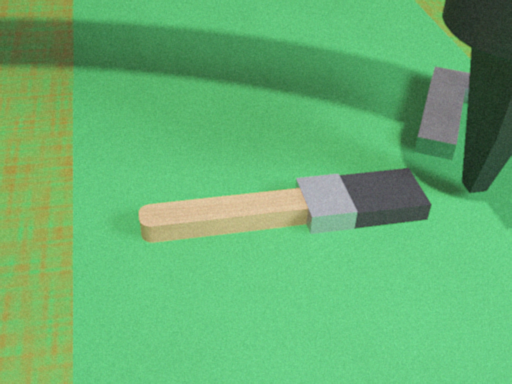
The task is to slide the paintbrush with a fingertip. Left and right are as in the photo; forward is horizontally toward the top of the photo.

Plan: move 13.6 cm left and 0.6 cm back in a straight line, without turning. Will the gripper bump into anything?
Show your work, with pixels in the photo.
Path of the gripper's tip: (473, 188) to (247, 188)
Height above the table: 0.5 cm to 0.5 cm
After 3.1 cm, a finger hits the paintbrush at (416, 181).
Answer: Yes.
